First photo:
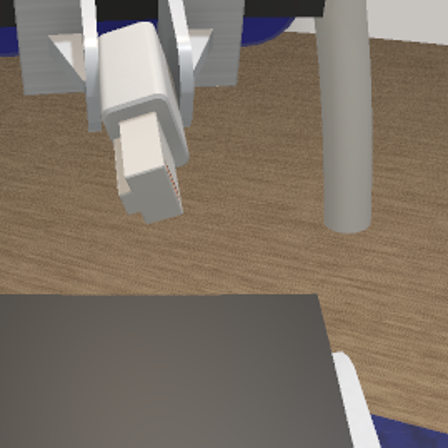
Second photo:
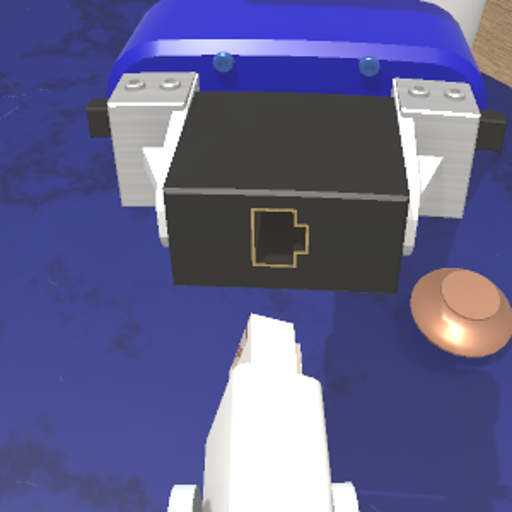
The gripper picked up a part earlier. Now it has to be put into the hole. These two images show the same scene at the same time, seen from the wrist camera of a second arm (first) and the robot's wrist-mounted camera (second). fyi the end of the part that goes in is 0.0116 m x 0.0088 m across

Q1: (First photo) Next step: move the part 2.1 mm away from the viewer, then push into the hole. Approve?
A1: No. Tilt the part's back end 5° to the right and 7° away from the viewer, pivoting on its tip. Twist it 18° anticlockwise, as seen from its back end. Then make that move, and push it straight in.
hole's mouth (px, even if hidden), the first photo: (156, 346)
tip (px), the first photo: (154, 196)
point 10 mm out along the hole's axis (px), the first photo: (155, 294)
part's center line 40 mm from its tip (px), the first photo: (136, 65)
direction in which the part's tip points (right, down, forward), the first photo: [0.08, 0.72, -0.69]
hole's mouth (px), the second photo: (274, 238)
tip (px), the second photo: (260, 347)
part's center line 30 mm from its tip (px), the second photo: (263, 497)
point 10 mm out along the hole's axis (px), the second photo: (270, 272)
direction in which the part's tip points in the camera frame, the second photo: [-0.02, -0.65, 0.76]
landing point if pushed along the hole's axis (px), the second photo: (273, 229)
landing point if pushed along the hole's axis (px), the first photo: (158, 335)
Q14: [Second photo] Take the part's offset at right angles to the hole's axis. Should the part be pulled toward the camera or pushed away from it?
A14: pushed
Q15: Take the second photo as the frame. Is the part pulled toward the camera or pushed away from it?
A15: pulled
